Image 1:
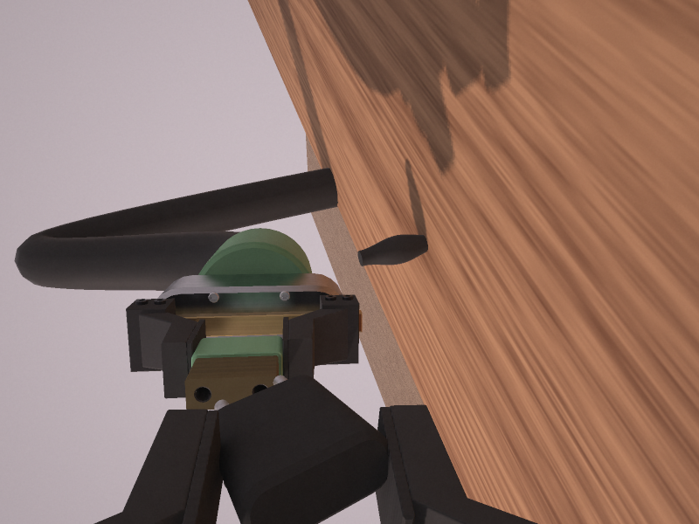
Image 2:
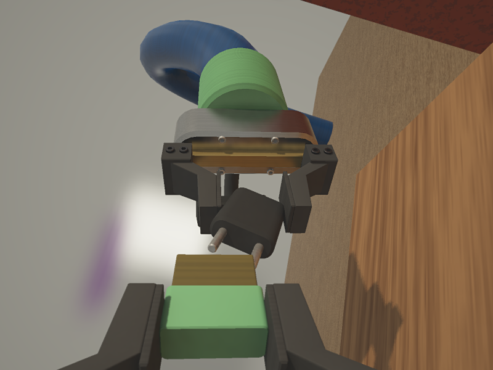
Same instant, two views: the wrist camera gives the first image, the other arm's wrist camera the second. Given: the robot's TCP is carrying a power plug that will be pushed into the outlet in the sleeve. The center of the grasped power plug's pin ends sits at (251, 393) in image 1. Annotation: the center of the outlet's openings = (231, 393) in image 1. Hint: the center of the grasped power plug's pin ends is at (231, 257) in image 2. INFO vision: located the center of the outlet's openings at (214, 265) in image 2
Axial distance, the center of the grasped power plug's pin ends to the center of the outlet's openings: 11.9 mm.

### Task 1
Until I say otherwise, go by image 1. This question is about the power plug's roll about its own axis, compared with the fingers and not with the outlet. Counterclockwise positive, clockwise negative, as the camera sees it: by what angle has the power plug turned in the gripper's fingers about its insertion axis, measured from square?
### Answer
17.2°

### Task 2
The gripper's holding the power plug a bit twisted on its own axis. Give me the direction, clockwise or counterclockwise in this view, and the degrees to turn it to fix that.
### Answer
Clockwise, 17.2°

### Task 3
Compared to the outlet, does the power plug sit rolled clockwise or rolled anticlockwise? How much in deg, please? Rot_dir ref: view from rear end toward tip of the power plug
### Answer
Anticlockwise, 14.7 degrees

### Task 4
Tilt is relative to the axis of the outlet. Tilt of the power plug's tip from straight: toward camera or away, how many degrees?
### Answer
Away, 9.9°

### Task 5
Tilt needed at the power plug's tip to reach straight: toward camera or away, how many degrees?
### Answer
Toward, 9.9°

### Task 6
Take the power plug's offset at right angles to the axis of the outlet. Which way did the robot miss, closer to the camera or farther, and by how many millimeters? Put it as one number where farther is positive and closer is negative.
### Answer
-6.7 mm

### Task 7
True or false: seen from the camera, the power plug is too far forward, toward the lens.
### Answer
True

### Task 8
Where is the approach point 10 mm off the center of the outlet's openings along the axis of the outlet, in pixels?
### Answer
(228, 407)

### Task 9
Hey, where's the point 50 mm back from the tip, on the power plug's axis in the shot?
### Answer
(304, 463)

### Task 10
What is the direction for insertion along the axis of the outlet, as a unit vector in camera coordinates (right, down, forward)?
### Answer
[-0.12, -0.19, 0.98]

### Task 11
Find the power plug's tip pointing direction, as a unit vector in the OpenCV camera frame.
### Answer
[-0.41, -0.07, 0.91]

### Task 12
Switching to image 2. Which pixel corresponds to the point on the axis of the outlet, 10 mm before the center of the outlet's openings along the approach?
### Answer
(215, 250)

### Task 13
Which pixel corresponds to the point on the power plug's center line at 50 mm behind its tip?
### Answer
(254, 212)

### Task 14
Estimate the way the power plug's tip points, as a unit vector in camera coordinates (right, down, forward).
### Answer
[-0.23, 0.32, -0.92]

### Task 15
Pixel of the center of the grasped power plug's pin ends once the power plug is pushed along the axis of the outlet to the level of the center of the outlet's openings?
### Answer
(232, 275)

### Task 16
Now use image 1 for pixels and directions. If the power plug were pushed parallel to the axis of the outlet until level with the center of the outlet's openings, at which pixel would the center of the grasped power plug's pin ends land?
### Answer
(253, 377)

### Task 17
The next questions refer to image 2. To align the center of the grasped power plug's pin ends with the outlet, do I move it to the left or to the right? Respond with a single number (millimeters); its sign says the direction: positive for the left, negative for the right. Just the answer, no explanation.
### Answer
+7.0

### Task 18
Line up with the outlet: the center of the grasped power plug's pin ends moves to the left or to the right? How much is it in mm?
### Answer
Left, 7.0 mm
